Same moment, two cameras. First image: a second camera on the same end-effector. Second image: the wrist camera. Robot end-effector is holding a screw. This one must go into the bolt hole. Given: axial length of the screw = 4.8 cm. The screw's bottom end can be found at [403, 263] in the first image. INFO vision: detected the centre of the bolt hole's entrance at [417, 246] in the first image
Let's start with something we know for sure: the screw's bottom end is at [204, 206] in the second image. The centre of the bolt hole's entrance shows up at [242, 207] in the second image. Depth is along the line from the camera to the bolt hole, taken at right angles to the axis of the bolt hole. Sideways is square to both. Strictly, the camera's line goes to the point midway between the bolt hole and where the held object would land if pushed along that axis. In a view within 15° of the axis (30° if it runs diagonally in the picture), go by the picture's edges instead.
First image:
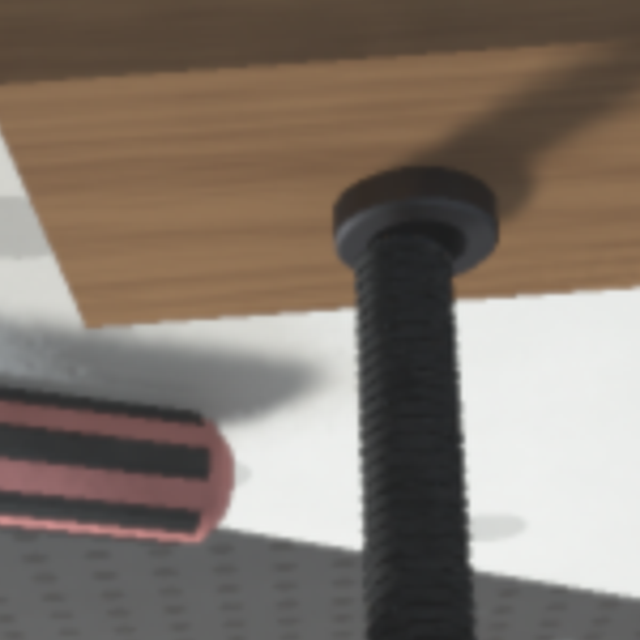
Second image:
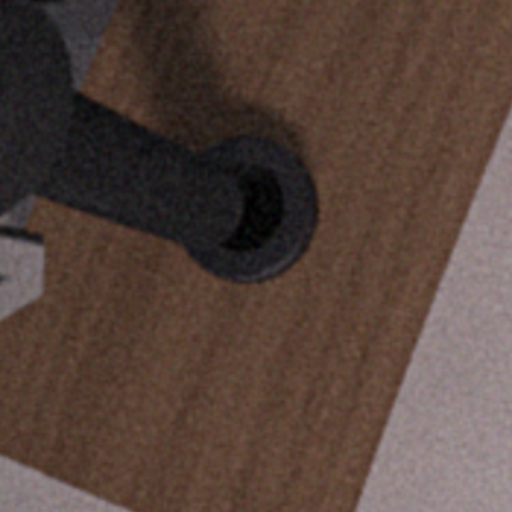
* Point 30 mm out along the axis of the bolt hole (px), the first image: [445, 596]
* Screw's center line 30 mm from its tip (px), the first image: [419, 604]
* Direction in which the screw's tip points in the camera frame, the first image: [-0.05, -0.86, 0.50]
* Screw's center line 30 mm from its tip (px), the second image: [50, 141]
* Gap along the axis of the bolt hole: 2.9 mm
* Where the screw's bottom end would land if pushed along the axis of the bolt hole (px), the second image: [211, 210]
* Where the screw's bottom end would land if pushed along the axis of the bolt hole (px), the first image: [400, 230]

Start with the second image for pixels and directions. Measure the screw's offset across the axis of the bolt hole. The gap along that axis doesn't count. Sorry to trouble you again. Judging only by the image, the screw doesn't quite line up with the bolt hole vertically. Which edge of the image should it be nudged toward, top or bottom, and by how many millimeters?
Top, 1.6 mm

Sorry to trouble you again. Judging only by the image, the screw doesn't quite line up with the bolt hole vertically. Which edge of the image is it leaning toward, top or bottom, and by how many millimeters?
Bottom, 1.6 mm

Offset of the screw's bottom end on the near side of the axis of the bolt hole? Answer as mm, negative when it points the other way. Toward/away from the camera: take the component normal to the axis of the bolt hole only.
-2.4

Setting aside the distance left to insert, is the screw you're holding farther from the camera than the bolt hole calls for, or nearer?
Farther

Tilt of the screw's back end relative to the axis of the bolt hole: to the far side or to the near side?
Far side

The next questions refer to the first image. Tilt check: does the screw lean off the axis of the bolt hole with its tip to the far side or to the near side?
Far side
